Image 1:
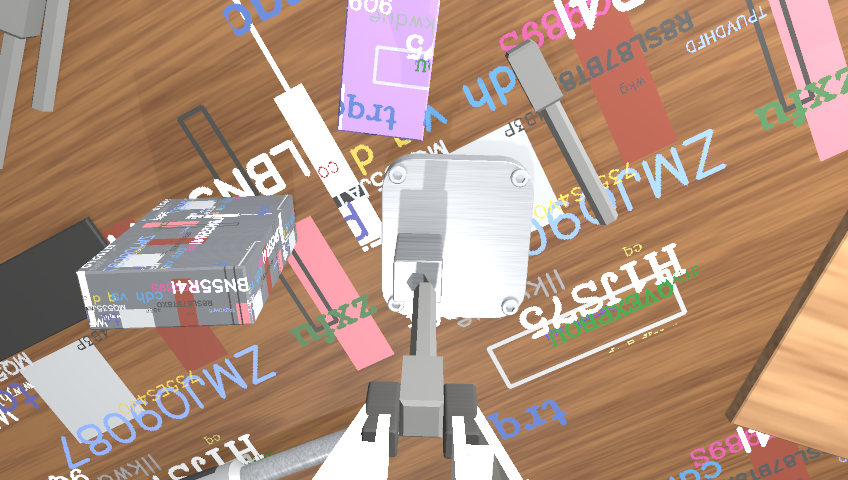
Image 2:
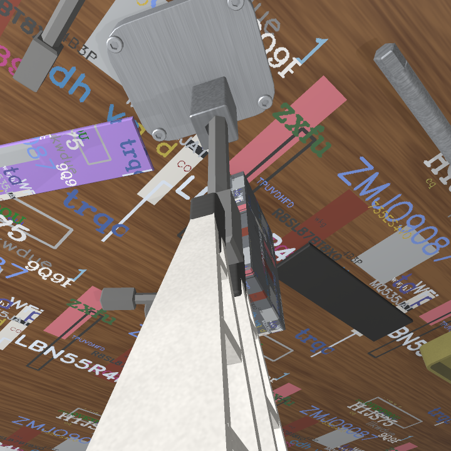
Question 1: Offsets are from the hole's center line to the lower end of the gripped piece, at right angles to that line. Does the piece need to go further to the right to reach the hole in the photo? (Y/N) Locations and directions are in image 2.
N
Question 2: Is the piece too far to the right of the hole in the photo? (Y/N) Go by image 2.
Y
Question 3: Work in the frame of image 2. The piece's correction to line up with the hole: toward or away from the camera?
Away
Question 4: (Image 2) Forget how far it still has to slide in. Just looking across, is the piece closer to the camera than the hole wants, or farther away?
closer
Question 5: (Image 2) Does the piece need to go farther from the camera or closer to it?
Farther from the camera, by 3.1 mm.
